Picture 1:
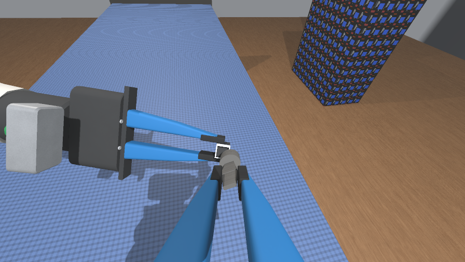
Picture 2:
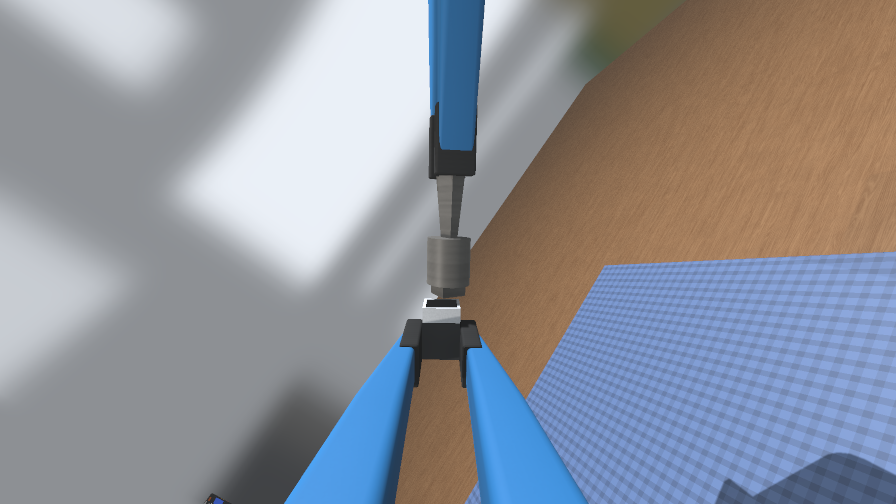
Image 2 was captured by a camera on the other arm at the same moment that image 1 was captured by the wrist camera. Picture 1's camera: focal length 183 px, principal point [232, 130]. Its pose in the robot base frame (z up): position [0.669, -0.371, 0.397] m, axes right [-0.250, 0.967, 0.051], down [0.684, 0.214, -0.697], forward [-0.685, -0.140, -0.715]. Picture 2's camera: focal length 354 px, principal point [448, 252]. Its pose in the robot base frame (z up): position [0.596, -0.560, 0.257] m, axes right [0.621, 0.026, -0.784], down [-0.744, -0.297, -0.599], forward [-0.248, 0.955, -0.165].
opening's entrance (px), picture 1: [222, 152]
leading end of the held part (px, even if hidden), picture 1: [229, 156]
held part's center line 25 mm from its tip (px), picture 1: [229, 162]
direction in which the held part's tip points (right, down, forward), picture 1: [-0.01, -0.16, 0.99]
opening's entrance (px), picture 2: [441, 303]
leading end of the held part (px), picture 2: [447, 294]
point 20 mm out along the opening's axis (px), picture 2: [442, 260]
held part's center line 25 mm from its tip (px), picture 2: [448, 244]
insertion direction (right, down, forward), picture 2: [-0.02, 0.99, 0.12]
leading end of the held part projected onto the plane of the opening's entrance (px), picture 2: [447, 298]
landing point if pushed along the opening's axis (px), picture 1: [229, 155]
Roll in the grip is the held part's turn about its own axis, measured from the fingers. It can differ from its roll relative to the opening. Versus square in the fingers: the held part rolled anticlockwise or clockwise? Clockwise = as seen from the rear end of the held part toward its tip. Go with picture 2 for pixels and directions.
anticlockwise
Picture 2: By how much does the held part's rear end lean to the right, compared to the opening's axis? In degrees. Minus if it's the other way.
0
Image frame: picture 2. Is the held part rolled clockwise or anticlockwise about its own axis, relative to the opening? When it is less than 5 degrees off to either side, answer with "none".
anticlockwise
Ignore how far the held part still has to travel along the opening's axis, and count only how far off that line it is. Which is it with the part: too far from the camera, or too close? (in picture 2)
Too far from the camera, 10 mm.
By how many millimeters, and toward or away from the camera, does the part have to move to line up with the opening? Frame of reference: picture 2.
10 mm toward the camera.
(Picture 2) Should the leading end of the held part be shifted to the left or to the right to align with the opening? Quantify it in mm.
3 mm left
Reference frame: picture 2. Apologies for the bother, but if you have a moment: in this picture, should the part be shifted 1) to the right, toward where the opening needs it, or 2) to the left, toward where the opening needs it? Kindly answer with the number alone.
2
